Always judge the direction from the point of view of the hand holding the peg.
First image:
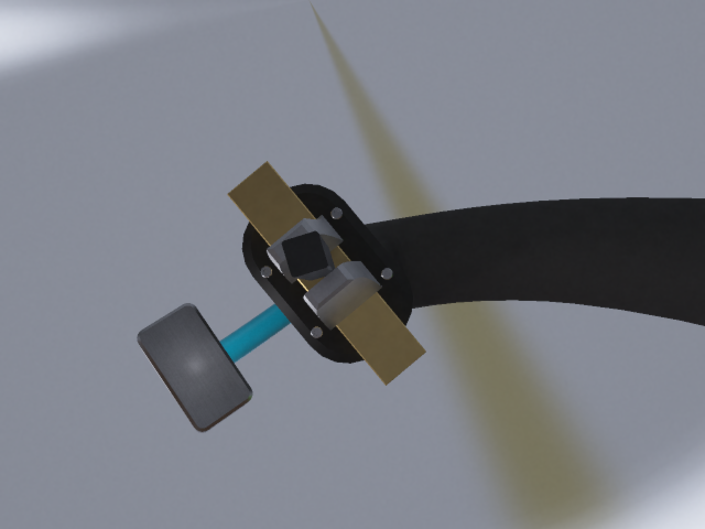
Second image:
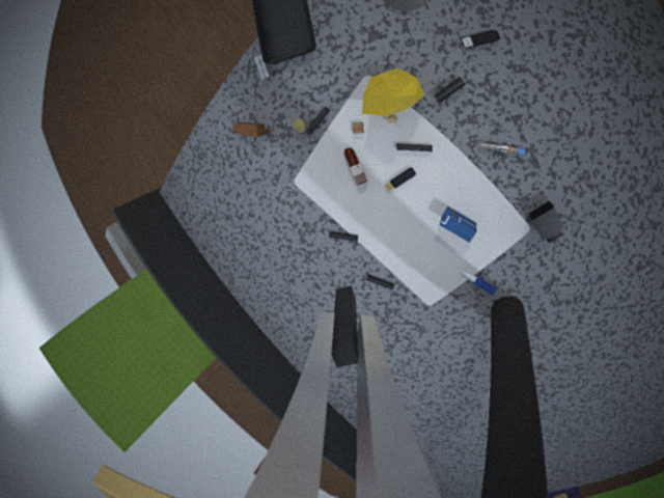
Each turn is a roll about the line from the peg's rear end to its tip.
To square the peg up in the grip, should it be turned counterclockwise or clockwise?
Clockwise

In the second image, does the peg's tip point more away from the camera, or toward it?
Away

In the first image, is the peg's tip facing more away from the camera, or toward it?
Toward

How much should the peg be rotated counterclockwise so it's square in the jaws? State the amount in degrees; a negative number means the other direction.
-23
